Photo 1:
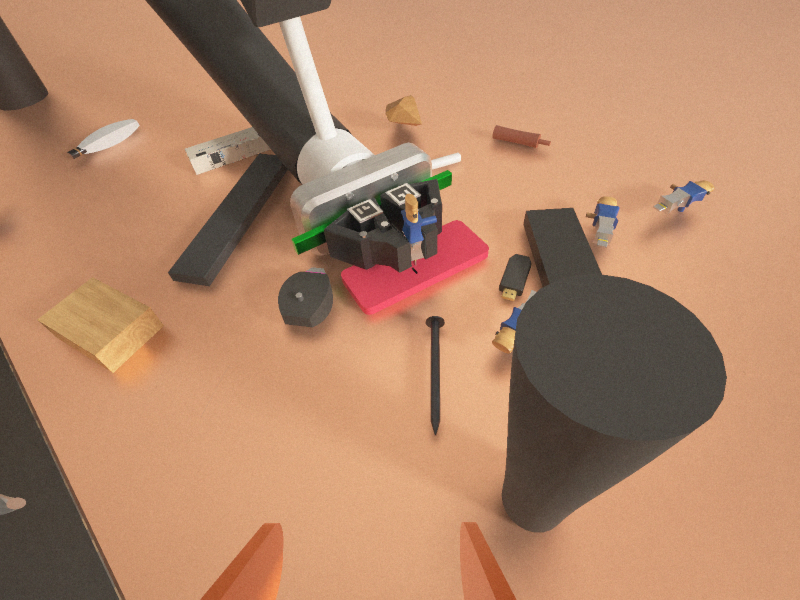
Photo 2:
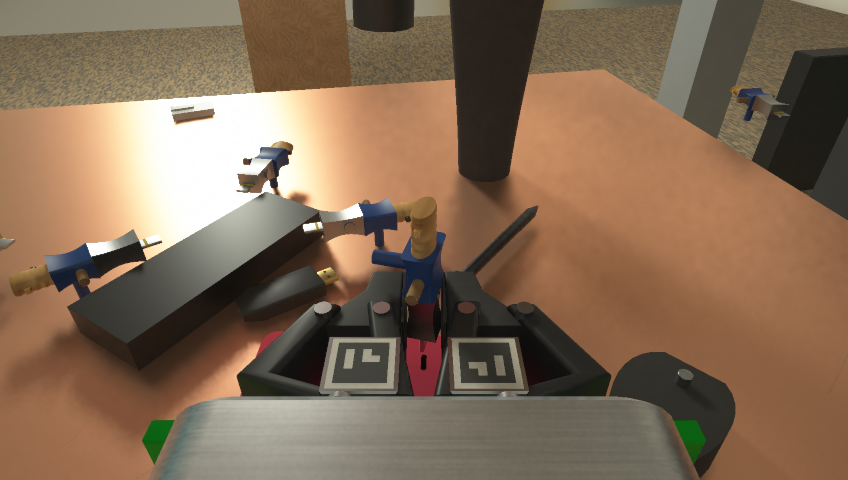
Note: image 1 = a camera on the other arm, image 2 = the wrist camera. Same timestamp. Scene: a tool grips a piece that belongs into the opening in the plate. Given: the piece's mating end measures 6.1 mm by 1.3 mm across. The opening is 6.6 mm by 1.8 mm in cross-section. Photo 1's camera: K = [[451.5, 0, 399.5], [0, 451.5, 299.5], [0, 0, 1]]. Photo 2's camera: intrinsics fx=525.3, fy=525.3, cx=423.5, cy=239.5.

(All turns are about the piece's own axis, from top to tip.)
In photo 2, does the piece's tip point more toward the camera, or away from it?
away
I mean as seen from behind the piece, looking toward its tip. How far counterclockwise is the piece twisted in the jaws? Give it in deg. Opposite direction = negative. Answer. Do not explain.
-14.9
